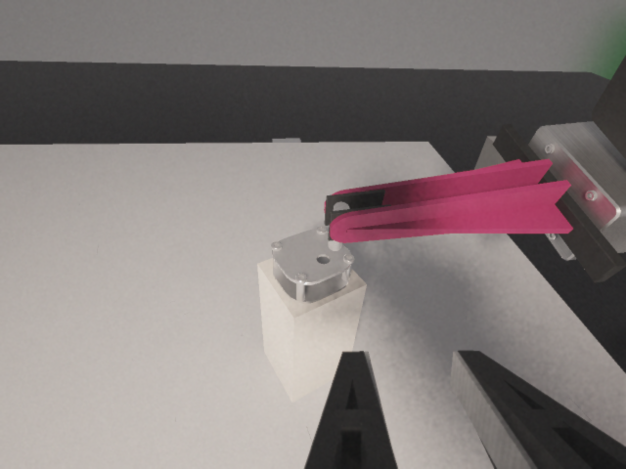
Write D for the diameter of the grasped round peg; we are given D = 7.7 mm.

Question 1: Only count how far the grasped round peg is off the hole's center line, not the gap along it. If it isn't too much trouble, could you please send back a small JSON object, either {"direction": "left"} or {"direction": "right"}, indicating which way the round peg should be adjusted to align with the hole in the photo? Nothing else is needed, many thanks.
{"direction": "left"}
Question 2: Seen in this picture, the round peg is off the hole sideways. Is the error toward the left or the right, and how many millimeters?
Toward the right, 6 mm
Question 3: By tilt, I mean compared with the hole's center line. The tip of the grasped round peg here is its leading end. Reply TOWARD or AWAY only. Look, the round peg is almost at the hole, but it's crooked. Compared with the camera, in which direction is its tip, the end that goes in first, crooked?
AWAY
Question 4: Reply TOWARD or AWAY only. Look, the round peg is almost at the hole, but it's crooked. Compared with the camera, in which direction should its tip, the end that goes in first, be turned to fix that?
TOWARD
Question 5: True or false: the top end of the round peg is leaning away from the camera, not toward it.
False
